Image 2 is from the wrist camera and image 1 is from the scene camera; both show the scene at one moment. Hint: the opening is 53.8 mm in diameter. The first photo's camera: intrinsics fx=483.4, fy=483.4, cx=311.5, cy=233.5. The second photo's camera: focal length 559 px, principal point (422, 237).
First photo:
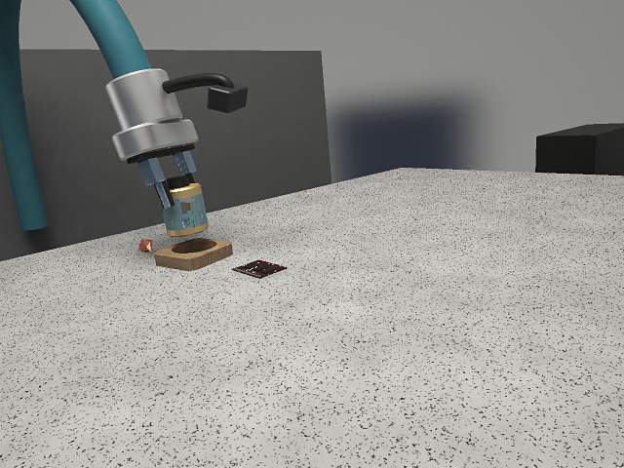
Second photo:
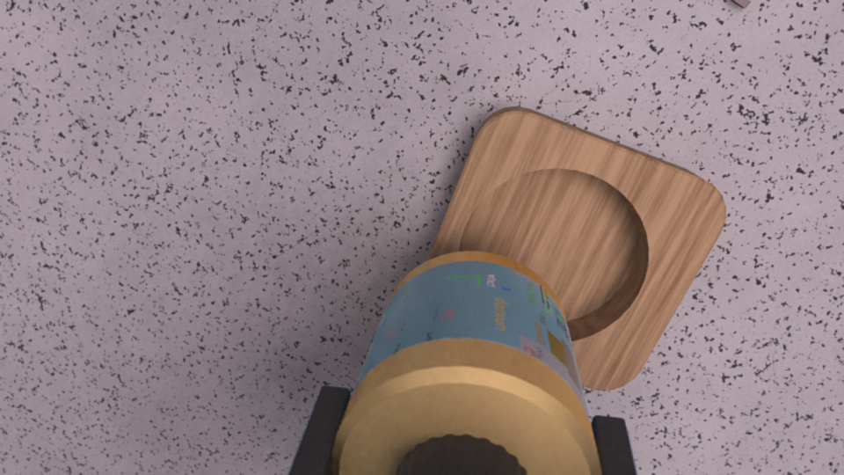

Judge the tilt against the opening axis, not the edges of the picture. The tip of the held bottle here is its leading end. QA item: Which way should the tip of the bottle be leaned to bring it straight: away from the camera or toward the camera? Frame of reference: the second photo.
The tip should be leaned 3° away from the camera.
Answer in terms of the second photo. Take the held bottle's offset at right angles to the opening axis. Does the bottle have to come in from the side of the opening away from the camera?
Yes
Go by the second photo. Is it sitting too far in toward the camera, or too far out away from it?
Too far out away from it
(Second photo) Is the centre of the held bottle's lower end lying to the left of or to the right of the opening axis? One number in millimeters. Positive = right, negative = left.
-23
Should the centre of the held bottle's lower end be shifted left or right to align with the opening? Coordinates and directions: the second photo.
right
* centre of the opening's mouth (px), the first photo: (194, 246)
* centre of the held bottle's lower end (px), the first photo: (188, 231)
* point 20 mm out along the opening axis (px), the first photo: (192, 230)
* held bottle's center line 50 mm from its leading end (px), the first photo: (180, 192)
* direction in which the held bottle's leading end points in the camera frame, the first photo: [0.14, 0.96, 0.24]
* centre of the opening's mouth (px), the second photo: (551, 260)
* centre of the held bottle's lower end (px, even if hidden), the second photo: (473, 332)
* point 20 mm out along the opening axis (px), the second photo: (558, 287)
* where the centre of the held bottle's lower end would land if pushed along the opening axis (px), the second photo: (475, 312)
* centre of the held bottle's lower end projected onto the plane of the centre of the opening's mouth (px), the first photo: (190, 241)
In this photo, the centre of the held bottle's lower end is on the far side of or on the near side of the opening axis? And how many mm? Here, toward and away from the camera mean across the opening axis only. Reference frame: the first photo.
far side, 27 mm
